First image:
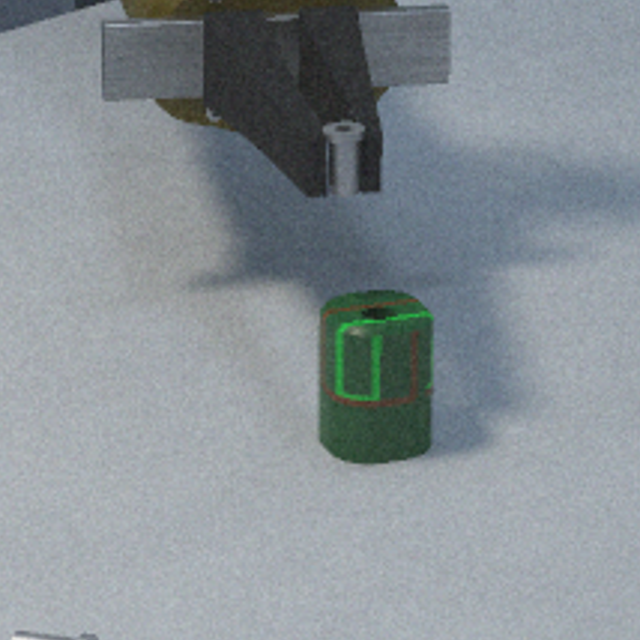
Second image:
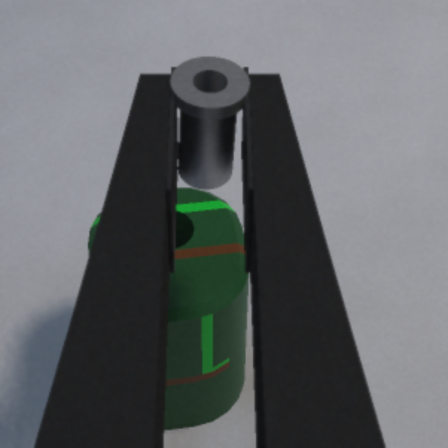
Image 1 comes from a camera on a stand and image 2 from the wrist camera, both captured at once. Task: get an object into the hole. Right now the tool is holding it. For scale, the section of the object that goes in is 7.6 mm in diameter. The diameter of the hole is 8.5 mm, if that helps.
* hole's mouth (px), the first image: [379, 313]
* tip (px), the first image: [345, 191]
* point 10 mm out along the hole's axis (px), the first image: [379, 274]
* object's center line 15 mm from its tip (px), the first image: [343, 133]
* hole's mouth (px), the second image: [168, 229]
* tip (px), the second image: [205, 169]
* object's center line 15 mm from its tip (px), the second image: [209, 88]
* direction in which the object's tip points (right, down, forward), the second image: [-0.04, 0.75, 0.66]
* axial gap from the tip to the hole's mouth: 27.6 mm
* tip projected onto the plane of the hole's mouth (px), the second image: [205, 288]
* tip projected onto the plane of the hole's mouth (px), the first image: [344, 298]

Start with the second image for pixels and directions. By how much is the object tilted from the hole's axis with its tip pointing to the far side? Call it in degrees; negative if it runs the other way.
-2

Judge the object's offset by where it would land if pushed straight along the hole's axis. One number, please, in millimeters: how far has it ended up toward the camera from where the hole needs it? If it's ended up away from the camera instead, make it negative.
+12.3 mm

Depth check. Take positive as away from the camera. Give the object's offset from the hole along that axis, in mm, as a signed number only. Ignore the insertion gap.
-12.3

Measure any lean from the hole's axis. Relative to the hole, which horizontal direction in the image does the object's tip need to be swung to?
Right

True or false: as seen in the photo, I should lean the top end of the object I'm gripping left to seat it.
True
